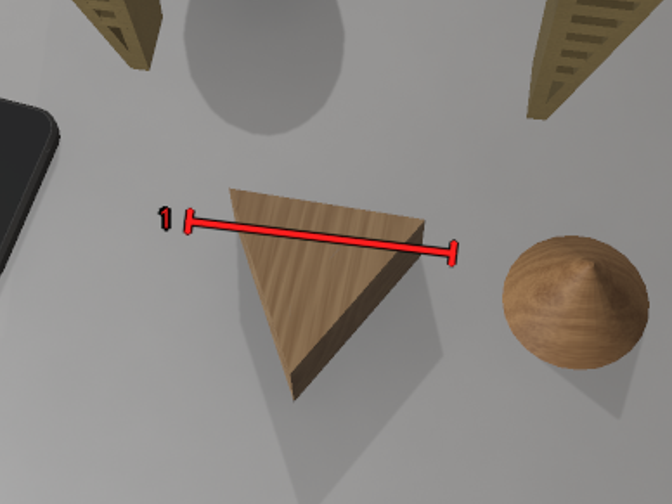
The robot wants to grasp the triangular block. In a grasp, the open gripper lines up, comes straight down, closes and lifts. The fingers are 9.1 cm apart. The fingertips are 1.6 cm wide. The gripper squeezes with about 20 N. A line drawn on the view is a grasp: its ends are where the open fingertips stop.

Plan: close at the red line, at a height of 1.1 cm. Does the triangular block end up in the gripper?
Yes
